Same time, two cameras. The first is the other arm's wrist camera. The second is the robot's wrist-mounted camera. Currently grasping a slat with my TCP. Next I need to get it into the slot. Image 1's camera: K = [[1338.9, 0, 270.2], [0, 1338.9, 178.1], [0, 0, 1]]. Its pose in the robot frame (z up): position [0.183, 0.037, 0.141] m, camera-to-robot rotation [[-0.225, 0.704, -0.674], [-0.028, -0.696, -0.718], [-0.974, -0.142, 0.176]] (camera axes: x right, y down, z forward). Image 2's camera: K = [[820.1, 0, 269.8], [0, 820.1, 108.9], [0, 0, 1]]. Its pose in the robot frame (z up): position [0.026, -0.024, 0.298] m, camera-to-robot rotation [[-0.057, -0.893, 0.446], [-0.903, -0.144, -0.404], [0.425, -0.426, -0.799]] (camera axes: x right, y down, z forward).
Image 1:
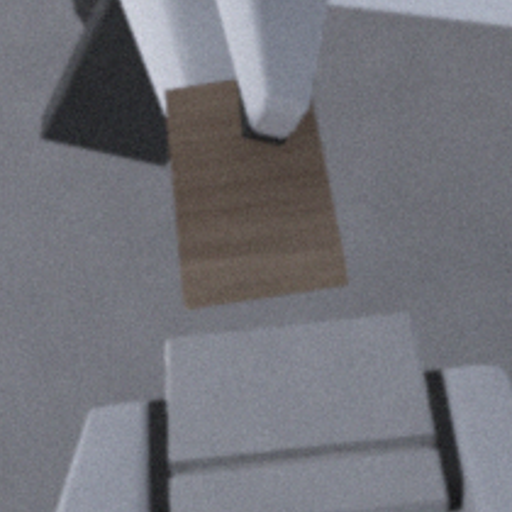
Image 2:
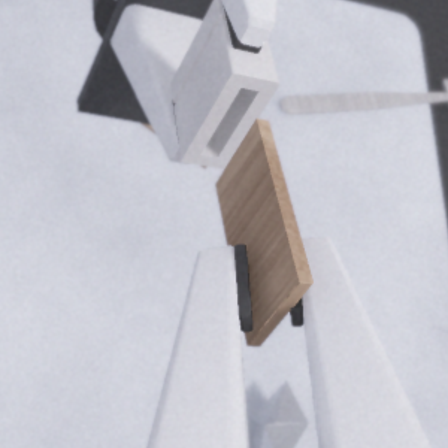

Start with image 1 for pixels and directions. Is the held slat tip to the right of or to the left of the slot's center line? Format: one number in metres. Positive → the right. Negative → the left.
-0.002
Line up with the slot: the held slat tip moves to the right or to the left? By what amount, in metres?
Right, 0.002 m
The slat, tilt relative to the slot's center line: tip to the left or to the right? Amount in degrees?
Right, 2.2 deg
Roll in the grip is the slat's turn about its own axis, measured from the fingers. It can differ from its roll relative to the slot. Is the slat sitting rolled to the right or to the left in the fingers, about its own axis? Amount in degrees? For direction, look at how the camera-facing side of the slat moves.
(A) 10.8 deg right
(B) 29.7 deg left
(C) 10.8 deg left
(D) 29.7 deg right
B
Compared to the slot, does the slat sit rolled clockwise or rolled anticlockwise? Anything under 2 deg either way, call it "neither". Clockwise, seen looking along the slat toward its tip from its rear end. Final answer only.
neither
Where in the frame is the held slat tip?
(266, 291)
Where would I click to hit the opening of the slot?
(291, 354)
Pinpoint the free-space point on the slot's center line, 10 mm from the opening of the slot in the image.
(284, 284)
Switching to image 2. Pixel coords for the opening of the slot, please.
(228, 124)
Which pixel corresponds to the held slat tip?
(240, 152)
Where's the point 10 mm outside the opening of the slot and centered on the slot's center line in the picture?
(236, 162)
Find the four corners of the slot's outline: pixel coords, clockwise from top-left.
(241, 87), (259, 91), (217, 157), (200, 154)
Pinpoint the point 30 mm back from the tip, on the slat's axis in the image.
(271, 285)
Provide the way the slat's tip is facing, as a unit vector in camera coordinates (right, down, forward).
[-0.20, -0.70, 0.69]
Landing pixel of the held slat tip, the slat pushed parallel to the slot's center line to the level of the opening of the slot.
(233, 117)
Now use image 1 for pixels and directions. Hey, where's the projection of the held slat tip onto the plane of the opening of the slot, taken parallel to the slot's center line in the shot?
(272, 356)
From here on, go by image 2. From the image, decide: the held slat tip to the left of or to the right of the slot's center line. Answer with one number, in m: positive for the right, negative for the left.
0.001
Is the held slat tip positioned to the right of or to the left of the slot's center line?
Right
